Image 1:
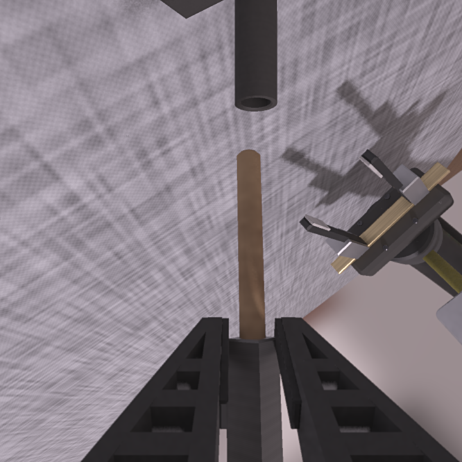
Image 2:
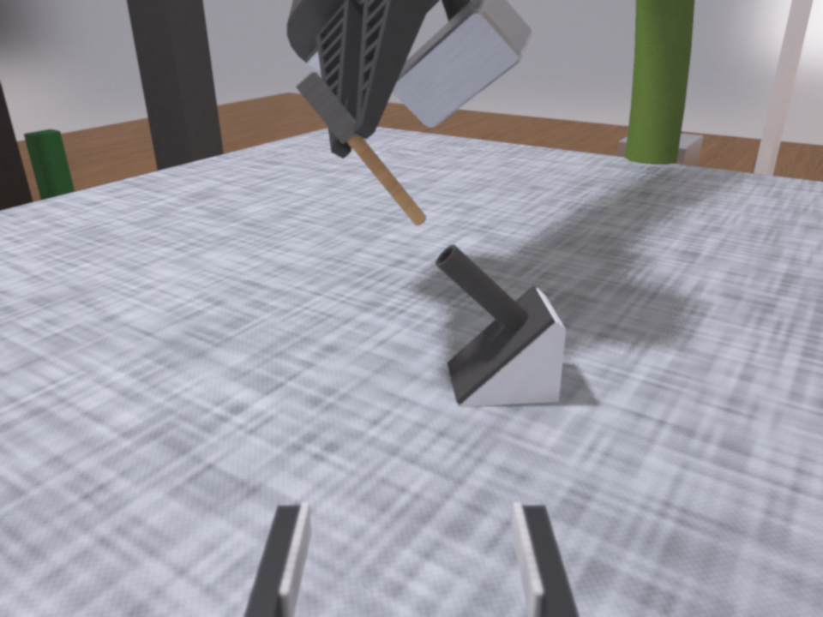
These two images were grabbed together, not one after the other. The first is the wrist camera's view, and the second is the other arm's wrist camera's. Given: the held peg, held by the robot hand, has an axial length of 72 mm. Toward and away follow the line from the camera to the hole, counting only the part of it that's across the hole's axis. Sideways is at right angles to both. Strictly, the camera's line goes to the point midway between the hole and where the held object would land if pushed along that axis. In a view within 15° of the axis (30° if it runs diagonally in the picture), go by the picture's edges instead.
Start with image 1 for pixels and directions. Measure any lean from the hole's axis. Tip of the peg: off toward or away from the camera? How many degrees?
Away, 10°

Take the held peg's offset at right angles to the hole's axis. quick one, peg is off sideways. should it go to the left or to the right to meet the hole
to the right

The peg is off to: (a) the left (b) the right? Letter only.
a

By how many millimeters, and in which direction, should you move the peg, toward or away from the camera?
7.0 mm away from the camera
